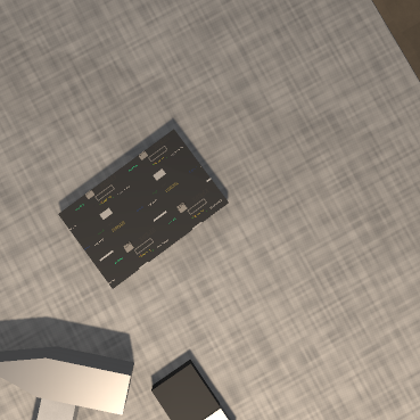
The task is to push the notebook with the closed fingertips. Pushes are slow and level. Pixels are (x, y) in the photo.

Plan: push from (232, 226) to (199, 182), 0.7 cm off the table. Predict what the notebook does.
It slides, and turns counterclockwise by about 25° (seen from above).
